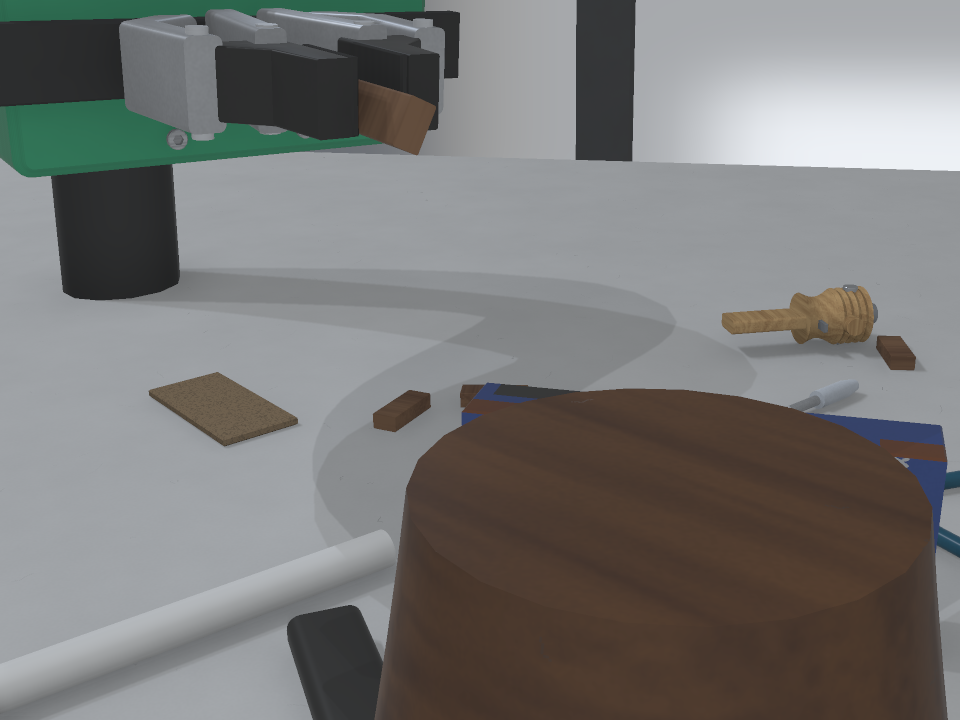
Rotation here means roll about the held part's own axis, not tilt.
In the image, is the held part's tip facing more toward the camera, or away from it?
Toward
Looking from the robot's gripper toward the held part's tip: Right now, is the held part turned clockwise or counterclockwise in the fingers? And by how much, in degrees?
Counterclockwise, 24.3 deg
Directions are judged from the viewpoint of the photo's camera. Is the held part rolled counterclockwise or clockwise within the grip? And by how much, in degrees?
Clockwise, 24.3 deg
